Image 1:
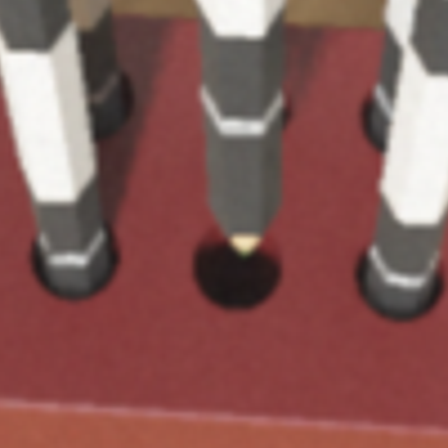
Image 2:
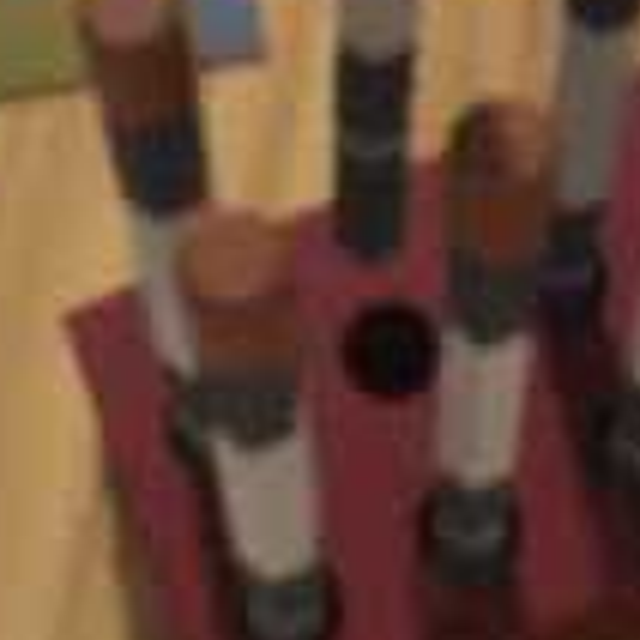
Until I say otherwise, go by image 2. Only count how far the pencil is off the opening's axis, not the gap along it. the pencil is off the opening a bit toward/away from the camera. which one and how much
away, 2 mm

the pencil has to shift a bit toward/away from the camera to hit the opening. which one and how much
toward, 2 mm

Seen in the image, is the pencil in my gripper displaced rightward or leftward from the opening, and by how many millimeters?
Leftward, 2 mm

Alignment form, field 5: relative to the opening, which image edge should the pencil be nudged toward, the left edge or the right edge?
Right edge

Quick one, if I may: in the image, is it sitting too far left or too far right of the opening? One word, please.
left
